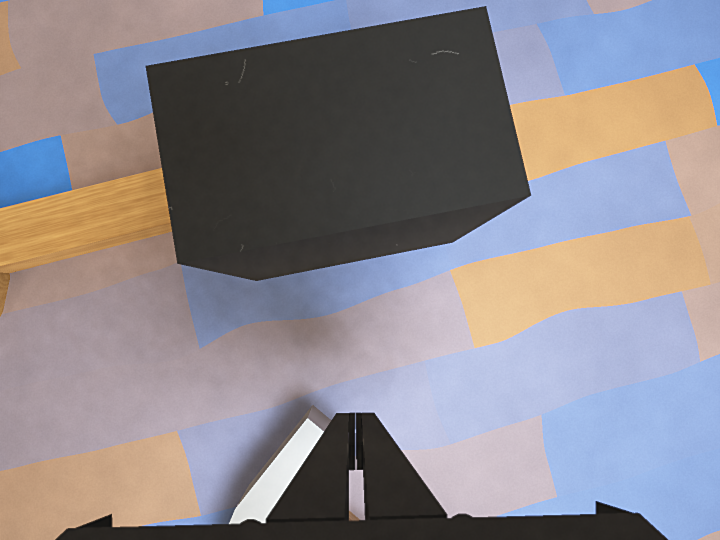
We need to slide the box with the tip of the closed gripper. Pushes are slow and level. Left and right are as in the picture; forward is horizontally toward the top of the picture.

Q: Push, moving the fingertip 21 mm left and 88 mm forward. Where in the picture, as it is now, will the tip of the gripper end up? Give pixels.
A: [299, 184]

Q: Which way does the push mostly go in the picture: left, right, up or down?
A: up

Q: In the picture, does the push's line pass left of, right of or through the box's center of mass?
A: Left of it

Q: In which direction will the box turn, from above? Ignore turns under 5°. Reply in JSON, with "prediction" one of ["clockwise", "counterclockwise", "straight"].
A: {"prediction": "clockwise"}
